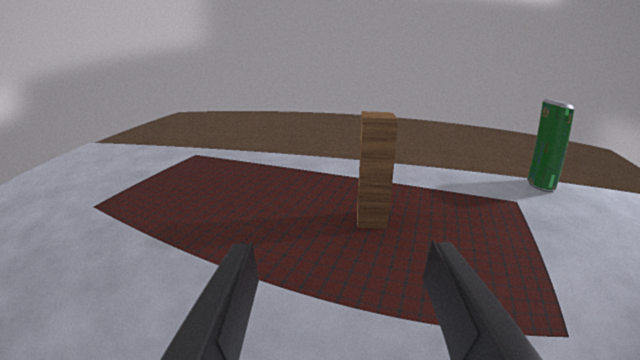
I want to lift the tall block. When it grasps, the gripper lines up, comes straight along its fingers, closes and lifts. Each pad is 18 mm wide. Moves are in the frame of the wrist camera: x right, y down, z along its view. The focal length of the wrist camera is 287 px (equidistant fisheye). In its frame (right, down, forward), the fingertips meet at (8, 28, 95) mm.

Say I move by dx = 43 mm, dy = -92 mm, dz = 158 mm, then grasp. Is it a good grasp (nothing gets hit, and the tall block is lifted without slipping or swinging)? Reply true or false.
true

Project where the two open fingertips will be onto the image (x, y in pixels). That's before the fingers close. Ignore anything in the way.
(343, 109) and (407, 111)

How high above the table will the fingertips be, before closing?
111 mm

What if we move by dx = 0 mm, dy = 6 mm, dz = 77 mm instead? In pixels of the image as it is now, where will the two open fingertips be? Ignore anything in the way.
(283, 235) and (381, 235)

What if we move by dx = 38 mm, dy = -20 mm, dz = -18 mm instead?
(376, 209) and (543, 203)

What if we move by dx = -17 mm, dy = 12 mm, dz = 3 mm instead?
(216, 287) and (378, 291)

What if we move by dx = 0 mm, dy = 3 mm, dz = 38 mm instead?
(273, 245) and (398, 245)

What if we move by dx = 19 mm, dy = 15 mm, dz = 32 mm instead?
(312, 275) and (437, 270)

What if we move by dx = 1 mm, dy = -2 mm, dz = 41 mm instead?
(276, 233) and (399, 233)

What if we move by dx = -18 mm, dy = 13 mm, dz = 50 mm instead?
(244, 257) and (358, 258)
